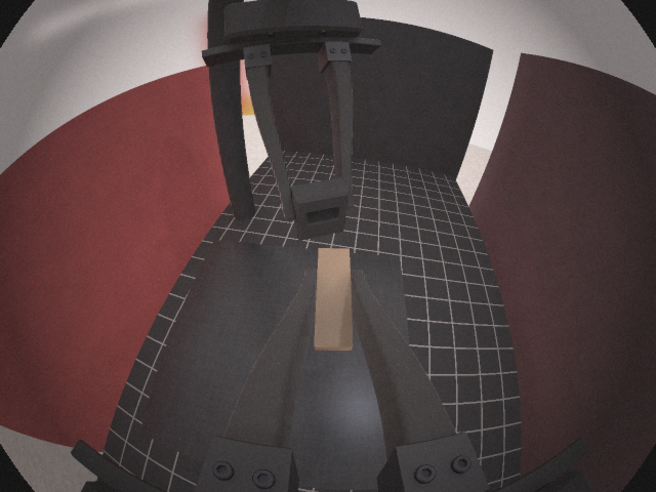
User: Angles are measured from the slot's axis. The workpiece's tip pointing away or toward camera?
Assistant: away

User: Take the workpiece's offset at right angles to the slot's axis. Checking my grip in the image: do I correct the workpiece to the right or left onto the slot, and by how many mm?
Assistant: Right, 2.8 mm

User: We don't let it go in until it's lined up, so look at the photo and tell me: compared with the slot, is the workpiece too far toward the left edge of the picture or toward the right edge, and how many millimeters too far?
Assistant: Toward the left edge, 2.8 mm

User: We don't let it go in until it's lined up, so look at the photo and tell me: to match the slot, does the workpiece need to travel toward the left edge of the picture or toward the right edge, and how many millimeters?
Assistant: Toward the right edge, 2.8 mm

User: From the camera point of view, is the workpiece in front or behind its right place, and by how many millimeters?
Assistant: Behind, 7.6 mm

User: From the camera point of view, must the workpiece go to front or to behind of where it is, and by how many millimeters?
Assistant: To front, 7.6 mm

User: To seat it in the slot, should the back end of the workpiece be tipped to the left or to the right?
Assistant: right

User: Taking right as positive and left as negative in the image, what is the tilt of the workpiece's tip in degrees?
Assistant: 17°
